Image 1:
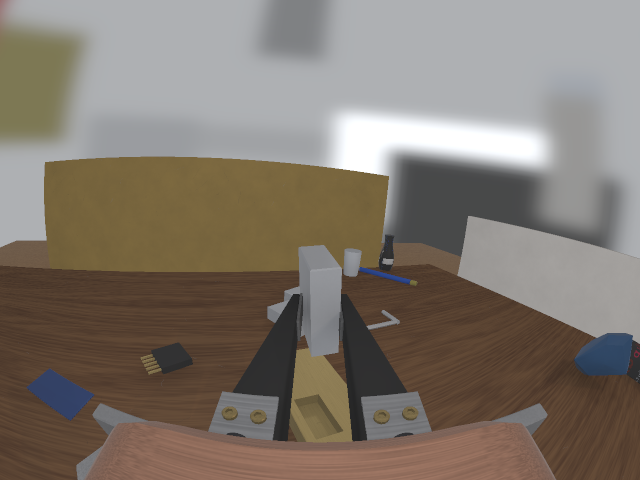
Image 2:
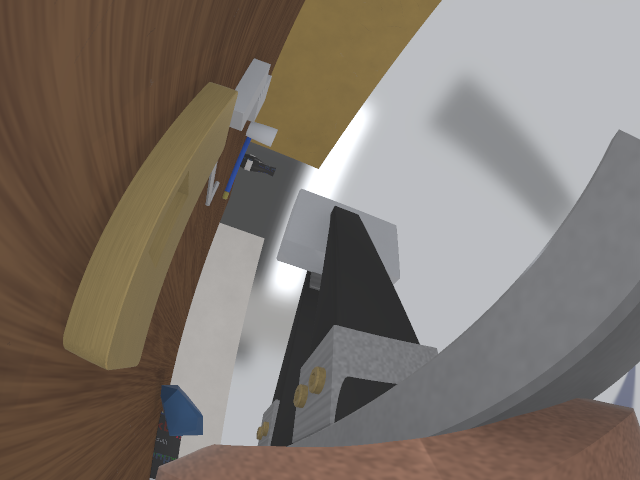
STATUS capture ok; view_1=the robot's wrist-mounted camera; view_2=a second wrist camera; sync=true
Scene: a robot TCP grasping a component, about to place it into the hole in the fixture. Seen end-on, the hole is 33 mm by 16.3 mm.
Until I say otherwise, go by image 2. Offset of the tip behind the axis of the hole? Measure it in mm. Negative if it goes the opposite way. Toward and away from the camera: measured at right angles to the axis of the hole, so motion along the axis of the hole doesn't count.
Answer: 14
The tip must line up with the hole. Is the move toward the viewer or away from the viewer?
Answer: toward
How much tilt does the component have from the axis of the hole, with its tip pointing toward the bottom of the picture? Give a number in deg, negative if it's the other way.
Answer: 0
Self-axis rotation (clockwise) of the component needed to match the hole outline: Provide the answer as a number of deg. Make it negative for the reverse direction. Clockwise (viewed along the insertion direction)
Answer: -11
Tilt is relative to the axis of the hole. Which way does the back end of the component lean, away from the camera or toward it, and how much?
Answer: Toward the camera, 8 degrees.
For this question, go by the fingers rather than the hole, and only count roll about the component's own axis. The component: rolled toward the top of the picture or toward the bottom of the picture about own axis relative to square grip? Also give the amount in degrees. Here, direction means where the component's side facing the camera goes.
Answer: 13 deg down
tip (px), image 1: (318, 337)
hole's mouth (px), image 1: (317, 415)
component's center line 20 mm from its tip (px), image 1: (318, 307)
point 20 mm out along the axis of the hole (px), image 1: (320, 391)
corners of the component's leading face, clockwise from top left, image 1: (302, 324), (323, 321), (336, 352), (312, 356)
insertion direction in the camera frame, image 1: [-0.09, 0.98, 0.20]
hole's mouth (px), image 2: (170, 219)
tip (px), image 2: (288, 222)
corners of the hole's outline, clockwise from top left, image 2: (189, 170), (188, 195), (155, 268), (148, 252)
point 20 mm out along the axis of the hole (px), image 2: (222, 237)
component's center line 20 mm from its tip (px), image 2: (333, 238)
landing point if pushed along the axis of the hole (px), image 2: (190, 186)
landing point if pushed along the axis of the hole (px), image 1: (312, 392)
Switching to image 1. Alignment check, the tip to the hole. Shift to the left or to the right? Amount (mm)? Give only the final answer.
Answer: 4 mm right
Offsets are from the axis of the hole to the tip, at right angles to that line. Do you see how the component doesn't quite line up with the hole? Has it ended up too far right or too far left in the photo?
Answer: It's ended up too far left.
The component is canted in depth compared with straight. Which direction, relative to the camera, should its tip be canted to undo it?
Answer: Toward the camera
